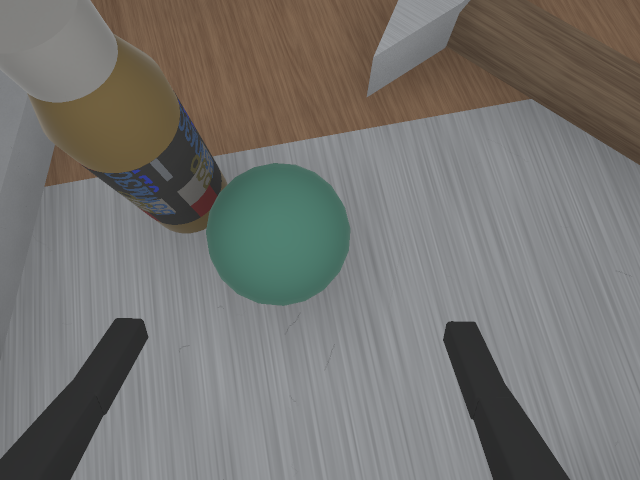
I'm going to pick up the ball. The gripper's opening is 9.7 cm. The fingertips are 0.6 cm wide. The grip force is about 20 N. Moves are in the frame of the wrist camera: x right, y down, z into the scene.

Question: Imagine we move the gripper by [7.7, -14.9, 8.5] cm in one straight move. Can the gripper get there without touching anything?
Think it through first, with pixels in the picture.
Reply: Path of the gripper's tip: [294, 329] to [447, 17]
Height above the table: 6.0 cm to 1.6 cm
After 4.2 cm, a finger hits the ball at [214, 238].
Answer: No
